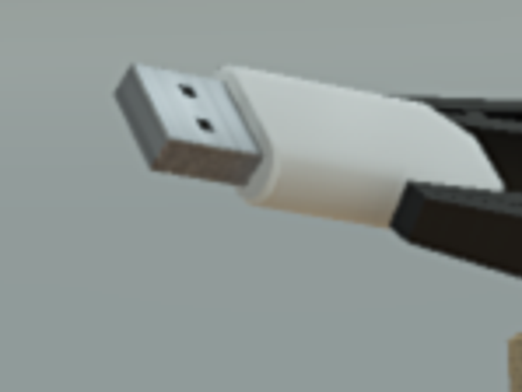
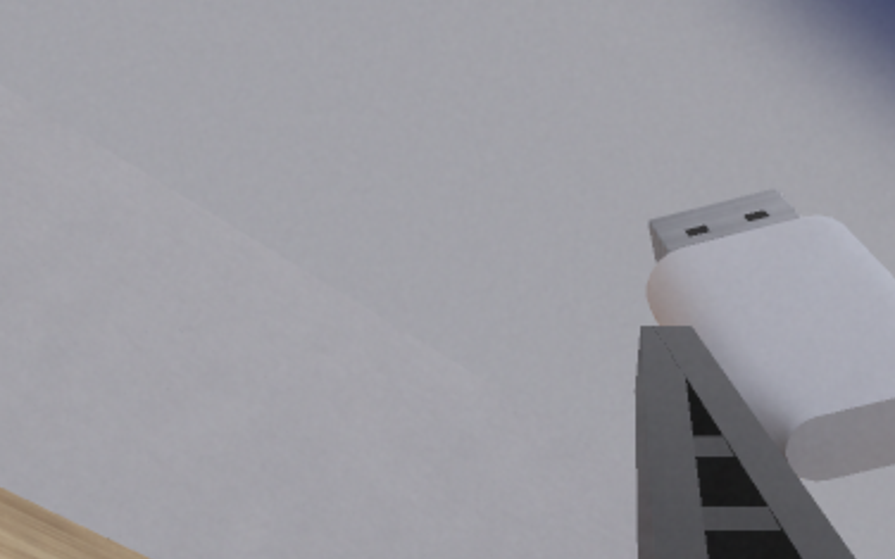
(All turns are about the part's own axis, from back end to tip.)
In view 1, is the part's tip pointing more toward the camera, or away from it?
toward

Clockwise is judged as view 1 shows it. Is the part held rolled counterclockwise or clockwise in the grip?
clockwise
